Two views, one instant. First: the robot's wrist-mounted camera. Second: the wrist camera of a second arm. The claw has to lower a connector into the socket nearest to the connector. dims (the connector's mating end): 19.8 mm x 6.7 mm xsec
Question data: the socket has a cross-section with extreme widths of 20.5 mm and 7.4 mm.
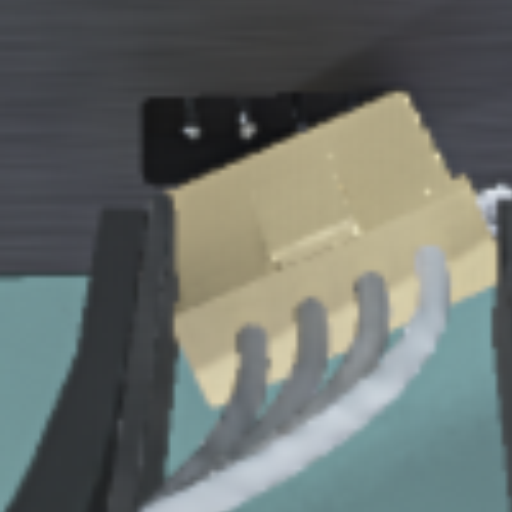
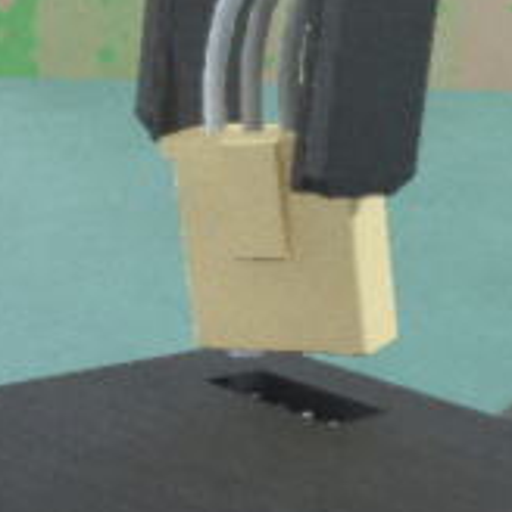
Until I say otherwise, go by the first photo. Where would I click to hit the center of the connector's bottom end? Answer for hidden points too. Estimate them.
(297, 180)
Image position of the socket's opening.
(277, 138)
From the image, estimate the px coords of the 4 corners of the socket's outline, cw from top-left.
(139, 97), (413, 88), (411, 176), (142, 186)
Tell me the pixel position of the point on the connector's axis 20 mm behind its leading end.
(336, 289)
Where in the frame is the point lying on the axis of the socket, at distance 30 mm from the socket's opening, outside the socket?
(312, 344)
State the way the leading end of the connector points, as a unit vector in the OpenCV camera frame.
[-0.16, -0.22, 0.96]
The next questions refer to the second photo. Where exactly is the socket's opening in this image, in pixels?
(293, 395)
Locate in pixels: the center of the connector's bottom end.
(295, 343)
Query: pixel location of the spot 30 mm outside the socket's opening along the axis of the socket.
(294, 93)
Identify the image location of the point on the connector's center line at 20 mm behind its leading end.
(273, 145)
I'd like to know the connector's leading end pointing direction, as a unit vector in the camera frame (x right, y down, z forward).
[0.10, 0.97, 0.23]
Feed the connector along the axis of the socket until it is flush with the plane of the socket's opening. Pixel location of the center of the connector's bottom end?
(295, 391)
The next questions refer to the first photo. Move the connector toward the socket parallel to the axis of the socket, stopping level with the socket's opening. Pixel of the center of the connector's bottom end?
(291, 150)
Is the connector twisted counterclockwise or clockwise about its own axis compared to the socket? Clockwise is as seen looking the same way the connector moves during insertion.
counterclockwise
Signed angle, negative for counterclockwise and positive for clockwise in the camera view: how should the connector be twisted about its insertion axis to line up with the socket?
22°
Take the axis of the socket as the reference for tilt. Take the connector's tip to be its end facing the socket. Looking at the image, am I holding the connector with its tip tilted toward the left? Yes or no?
Yes
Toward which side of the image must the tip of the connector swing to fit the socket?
Right
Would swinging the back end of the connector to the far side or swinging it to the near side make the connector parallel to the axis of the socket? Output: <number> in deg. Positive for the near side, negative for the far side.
-5
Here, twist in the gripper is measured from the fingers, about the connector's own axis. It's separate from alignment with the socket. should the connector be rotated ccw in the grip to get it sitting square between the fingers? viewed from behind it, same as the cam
no
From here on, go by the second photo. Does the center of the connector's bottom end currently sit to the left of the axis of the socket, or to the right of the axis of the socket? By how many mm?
0 mm
